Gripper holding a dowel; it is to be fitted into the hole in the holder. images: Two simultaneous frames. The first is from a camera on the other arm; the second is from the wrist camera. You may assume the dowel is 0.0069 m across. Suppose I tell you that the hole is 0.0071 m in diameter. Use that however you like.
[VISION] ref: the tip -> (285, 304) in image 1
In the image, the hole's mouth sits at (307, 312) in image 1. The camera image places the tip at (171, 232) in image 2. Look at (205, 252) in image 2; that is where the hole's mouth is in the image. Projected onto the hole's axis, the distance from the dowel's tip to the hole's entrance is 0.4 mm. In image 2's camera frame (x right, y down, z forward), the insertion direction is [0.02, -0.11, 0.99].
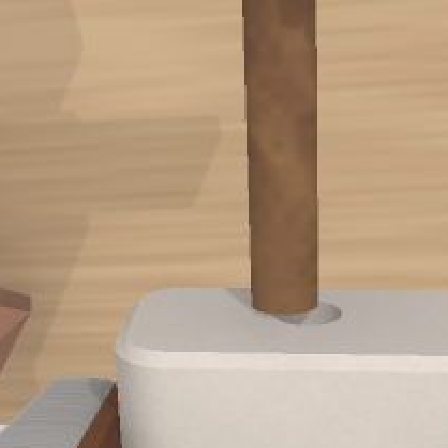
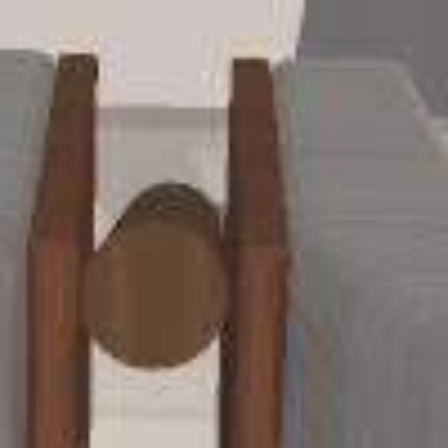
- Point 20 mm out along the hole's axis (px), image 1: (308, 114)
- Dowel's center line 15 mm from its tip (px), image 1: (282, 157)
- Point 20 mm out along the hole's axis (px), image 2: (210, 292)
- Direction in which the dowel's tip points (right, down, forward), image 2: [0.03, -0.06, 1.00]
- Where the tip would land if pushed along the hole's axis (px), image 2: (171, 232)
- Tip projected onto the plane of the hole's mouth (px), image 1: (285, 307)
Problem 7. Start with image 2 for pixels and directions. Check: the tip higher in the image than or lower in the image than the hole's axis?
Higher
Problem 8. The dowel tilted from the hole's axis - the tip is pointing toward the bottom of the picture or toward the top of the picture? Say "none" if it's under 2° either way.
Down
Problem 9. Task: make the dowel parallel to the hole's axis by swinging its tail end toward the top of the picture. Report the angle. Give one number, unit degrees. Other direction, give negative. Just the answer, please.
-3
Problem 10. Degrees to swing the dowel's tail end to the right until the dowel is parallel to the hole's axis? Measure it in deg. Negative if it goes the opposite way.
1
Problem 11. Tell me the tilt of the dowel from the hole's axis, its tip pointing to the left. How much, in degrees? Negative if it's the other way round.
-1
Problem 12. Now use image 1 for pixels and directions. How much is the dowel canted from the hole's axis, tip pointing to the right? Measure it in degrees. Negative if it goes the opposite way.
1
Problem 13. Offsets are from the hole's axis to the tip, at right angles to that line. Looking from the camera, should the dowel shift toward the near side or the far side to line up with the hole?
Near side
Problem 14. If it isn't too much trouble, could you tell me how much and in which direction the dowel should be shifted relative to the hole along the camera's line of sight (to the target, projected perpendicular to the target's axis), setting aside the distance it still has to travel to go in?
1.4 mm toward the camera
